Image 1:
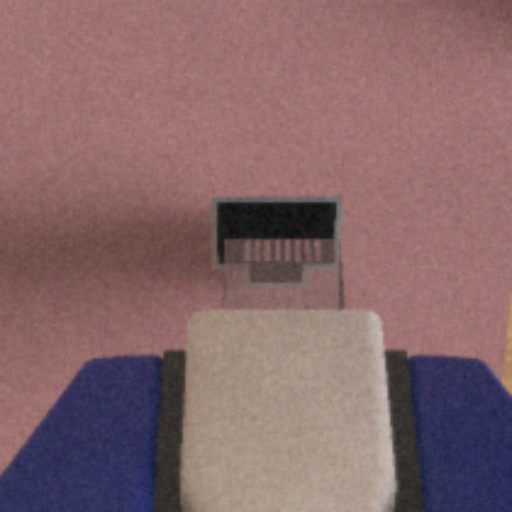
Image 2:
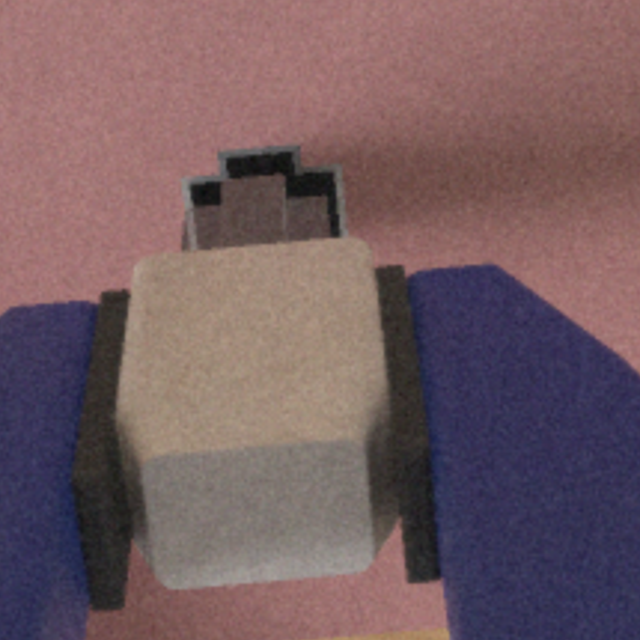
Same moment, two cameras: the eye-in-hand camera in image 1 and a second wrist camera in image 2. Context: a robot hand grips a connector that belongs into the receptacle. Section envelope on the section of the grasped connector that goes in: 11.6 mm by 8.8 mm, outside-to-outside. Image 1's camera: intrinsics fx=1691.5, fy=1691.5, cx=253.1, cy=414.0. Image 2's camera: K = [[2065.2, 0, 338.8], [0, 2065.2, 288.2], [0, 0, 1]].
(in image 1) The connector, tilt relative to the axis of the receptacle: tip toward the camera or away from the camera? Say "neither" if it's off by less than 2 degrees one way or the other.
Toward

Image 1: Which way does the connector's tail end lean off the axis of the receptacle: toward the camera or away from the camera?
Away

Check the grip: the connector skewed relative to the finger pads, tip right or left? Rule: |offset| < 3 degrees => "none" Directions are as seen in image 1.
none

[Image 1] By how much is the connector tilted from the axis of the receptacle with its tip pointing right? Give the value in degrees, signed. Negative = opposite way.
1

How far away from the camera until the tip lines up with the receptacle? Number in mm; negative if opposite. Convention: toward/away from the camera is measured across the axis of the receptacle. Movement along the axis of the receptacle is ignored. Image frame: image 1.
-1

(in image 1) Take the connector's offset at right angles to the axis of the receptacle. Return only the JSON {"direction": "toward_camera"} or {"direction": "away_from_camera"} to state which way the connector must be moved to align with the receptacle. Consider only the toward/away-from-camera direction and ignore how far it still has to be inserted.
{"direction": "toward_camera"}
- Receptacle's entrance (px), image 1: (276, 233)
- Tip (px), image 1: (281, 263)
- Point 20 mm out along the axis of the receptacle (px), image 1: (279, 336)
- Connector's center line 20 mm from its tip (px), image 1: (284, 393)
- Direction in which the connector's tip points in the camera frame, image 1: [0.00, -0.67, 0.75]
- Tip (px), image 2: (259, 237)
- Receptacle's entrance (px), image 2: (265, 213)
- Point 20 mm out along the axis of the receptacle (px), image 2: (268, 347)
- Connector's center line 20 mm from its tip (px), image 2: (259, 348)
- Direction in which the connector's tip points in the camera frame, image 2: [-0.03, -0.43, 0.90]
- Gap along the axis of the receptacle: 5 mm
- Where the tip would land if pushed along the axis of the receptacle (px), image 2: (259, 206)
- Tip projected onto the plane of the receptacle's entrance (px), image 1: (281, 239)

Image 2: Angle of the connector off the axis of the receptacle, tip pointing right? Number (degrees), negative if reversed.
0

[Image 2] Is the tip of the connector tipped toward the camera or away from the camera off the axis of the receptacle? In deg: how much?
7 degrees away

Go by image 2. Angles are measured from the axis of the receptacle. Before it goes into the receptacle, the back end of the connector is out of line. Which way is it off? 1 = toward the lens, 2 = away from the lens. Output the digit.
1
